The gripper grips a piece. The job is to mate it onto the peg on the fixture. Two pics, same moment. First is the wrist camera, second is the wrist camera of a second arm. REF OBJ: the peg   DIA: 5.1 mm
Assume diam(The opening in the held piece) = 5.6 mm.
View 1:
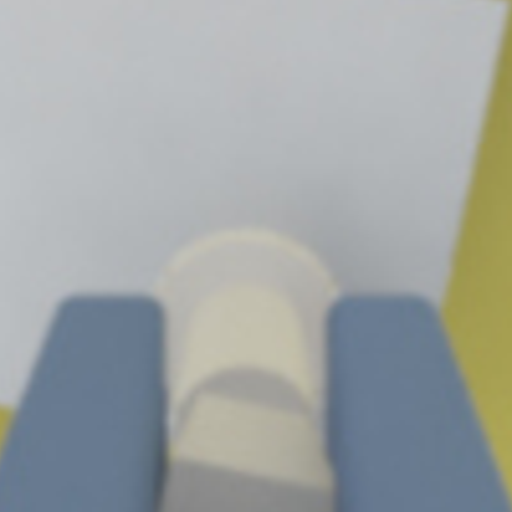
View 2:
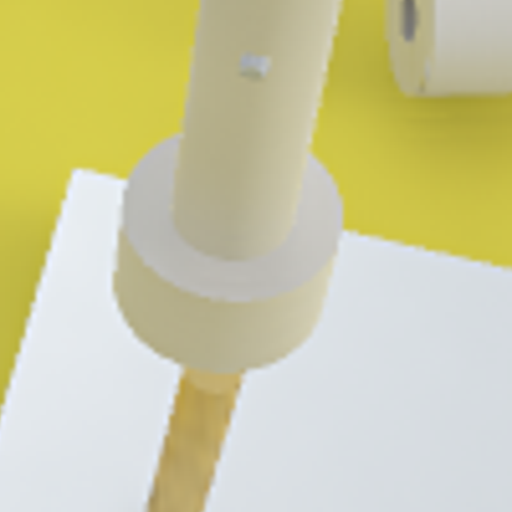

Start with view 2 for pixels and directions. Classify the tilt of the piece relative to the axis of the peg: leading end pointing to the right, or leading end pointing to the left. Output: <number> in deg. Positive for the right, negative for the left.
3

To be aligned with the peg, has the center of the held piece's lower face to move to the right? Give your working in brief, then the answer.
Leading end at [218, 287], peg at [214, 368]
Gap along the axis ≈ 11.5 mm
Pushed straight on, it lands at [196, 367]
Its miss has a component of 17.1 px to the left
Scale that way ≈ 12.01 px/mm
Offset = 17.1 / 12.01 = 1.4 mm
=> yes

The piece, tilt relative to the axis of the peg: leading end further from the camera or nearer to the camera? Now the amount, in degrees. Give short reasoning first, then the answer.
If it were straight, the piece would be seen about 38° from end-on
It's seen about 35° from end-on
Its tail end leans 38 - 35 = 3° nearer to the camera, so its leading end points further from the camera
=> further, 3°
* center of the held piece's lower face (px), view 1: [245, 324]
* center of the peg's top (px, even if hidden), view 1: [250, 299]
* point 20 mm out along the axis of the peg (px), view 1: [241, 314]
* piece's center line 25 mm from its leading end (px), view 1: [245, 366]
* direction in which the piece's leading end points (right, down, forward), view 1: [-0.01, -0.03, 1.00]
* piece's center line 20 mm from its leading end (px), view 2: [245, 137]
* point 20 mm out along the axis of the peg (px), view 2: [254, 224]
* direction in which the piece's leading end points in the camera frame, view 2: [0.09, 0.53, 0.84]
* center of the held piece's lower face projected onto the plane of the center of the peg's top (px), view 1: [250, 315]
